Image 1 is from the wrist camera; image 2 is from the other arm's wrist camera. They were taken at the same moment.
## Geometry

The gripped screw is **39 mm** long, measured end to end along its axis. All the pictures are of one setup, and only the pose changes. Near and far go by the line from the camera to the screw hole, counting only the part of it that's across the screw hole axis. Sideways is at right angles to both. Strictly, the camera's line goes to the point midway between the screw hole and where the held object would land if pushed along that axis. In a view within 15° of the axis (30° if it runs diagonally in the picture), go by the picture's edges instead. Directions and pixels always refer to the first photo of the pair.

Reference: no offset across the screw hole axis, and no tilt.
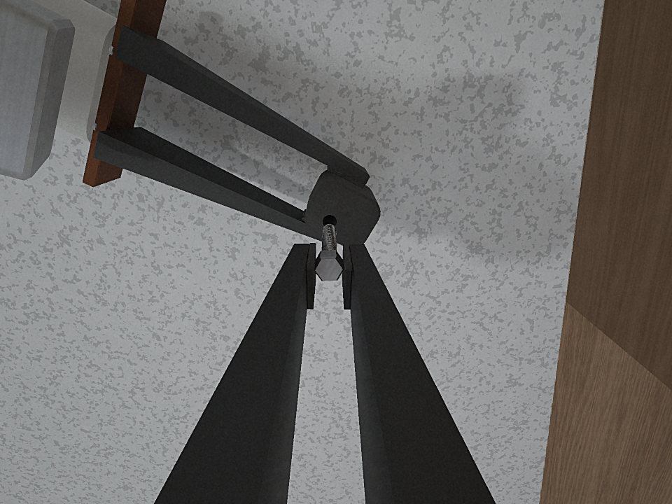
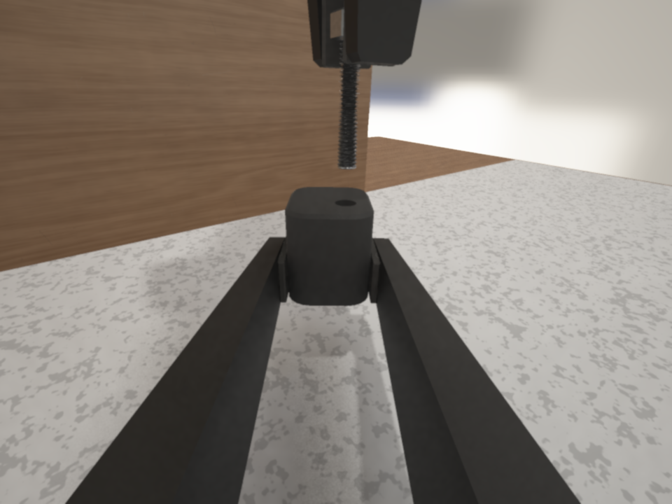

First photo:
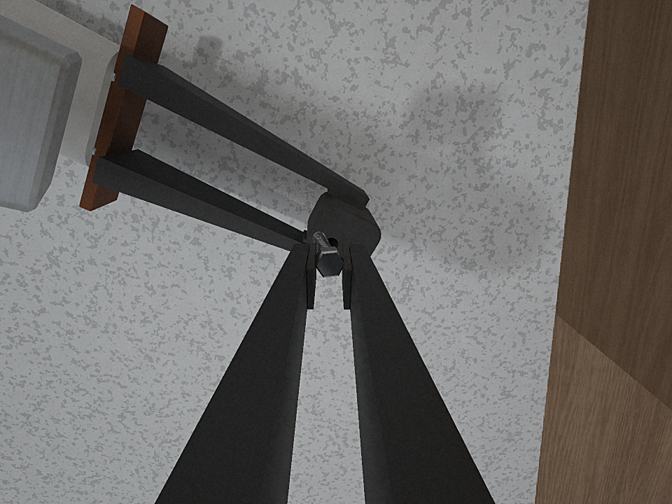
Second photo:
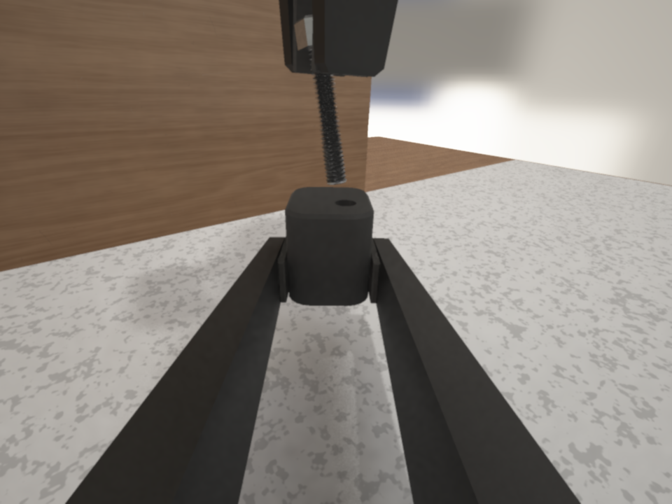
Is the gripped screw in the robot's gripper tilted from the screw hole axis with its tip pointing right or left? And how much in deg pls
Left, 6°
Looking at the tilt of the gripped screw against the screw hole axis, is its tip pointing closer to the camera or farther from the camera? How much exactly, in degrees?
Farther, 6°
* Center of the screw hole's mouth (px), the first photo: [331, 244]
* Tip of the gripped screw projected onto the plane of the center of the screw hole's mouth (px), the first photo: [319, 231]
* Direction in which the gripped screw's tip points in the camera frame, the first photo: [-0.15, -0.27, 0.95]

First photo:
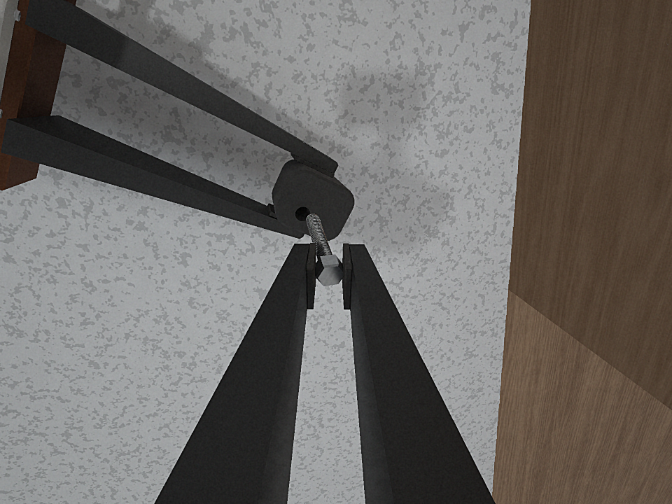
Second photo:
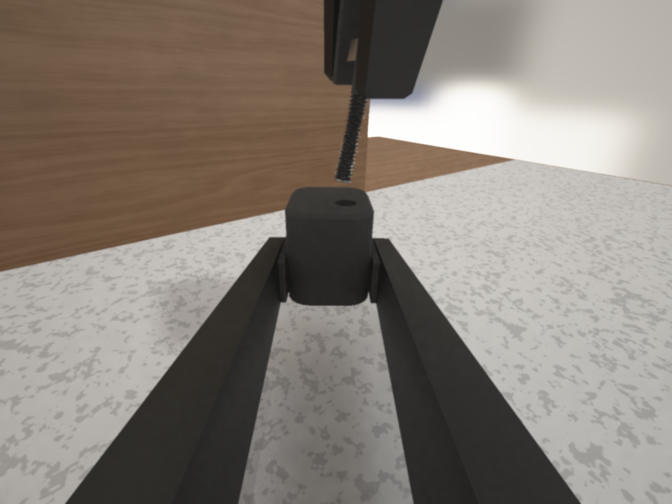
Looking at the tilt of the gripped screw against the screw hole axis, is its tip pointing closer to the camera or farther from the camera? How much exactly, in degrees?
Closer, 11°
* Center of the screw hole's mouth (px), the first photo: [302, 214]
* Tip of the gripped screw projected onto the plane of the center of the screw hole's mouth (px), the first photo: [310, 214]
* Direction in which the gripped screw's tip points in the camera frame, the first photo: [-0.22, -0.57, 0.79]

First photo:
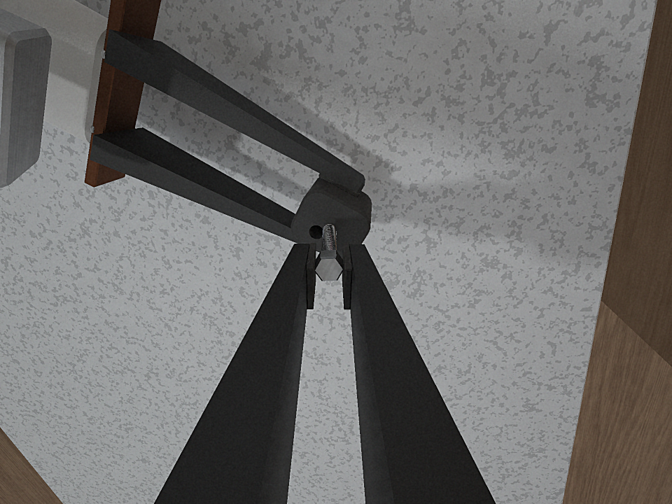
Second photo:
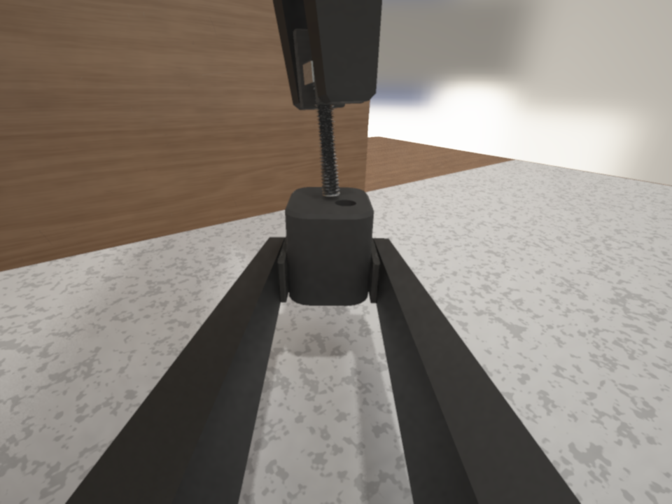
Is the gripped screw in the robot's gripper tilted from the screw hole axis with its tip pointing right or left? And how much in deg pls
Left, 6°
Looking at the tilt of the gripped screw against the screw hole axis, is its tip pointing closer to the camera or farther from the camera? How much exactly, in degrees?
Farther, 4°
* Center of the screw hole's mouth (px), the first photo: [316, 232]
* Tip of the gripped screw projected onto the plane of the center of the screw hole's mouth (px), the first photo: [329, 228]
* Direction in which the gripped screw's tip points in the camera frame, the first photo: [-0.01, -0.40, 0.92]

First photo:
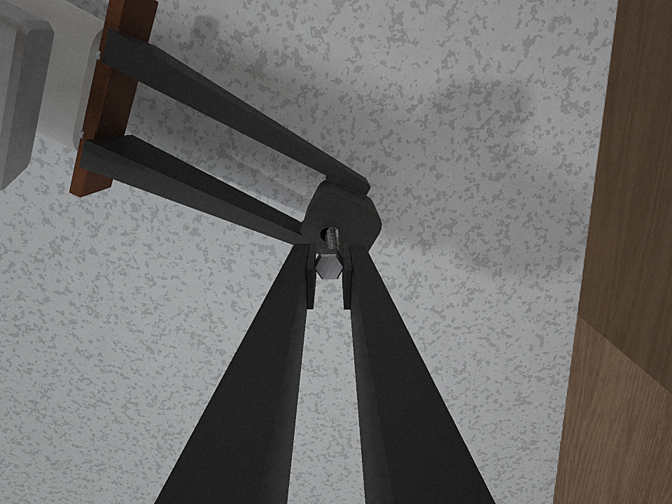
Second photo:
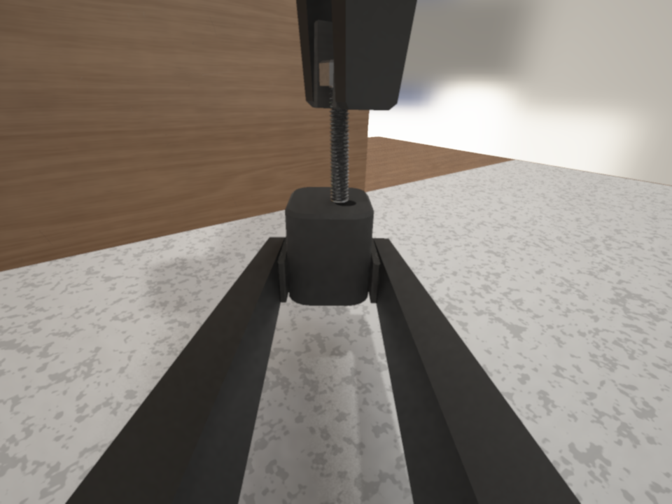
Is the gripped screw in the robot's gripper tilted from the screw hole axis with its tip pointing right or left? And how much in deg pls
Right, 2°
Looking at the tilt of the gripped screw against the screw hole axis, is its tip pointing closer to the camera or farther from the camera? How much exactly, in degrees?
Farther, 2°
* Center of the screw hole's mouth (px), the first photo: [327, 234]
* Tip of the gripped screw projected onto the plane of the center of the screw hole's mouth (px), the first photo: [332, 232]
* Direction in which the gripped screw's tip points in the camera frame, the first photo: [0.03, -0.34, 0.94]
